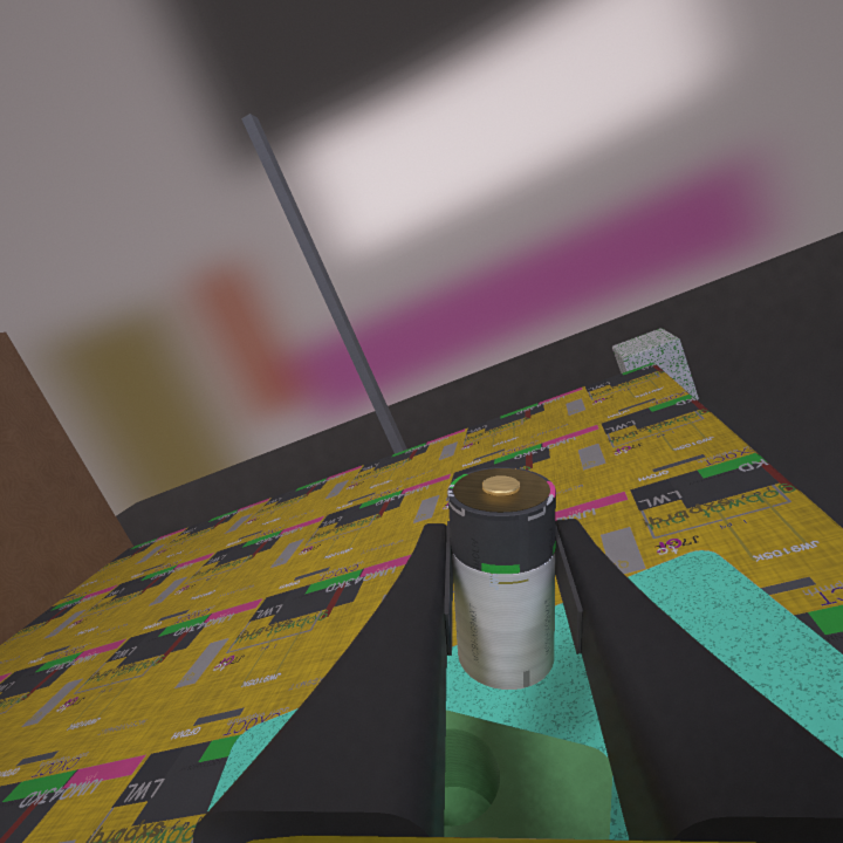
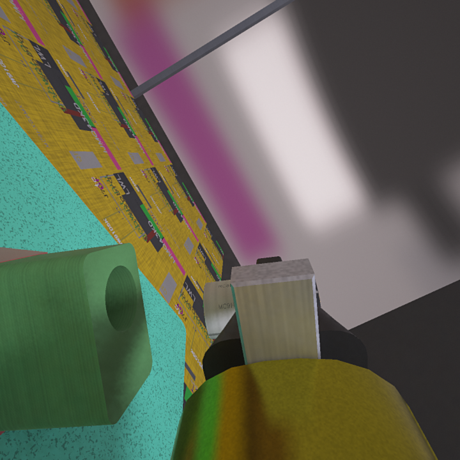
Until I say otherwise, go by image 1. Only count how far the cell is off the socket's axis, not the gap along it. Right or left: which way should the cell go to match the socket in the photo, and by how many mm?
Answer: Left, 17.4 mm
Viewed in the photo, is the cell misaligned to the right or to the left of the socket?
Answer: Right
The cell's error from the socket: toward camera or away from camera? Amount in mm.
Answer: Away from camera, 8.8 mm.
